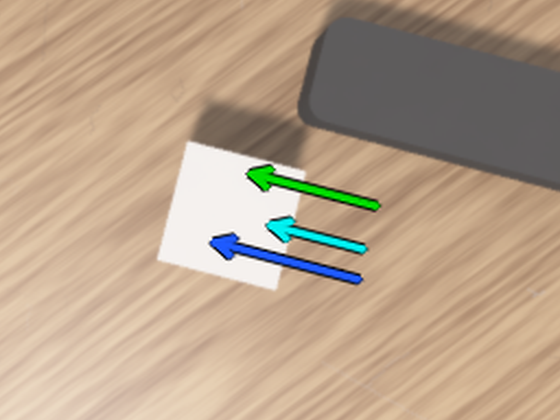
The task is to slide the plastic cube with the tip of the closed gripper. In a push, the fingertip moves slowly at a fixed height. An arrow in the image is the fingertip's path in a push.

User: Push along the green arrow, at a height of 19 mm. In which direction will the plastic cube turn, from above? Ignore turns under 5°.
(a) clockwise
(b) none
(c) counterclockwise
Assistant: c
